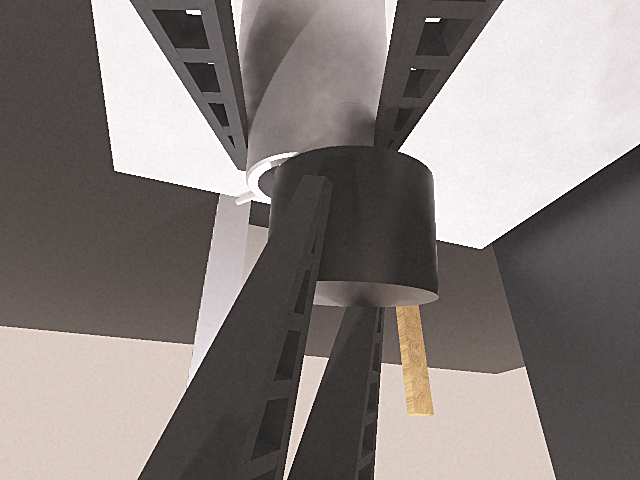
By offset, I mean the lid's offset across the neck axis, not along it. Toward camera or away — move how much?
4.7 mm away from the camera.
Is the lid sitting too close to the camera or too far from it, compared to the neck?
Too close
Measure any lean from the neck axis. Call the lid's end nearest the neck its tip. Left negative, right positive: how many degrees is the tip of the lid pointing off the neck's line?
2°
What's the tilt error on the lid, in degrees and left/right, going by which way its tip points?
2° right
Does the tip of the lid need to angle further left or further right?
Further left
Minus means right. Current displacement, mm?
-11.7 mm
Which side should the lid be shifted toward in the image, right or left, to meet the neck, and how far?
Left, 11.7 mm
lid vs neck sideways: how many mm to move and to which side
11.7 mm, left
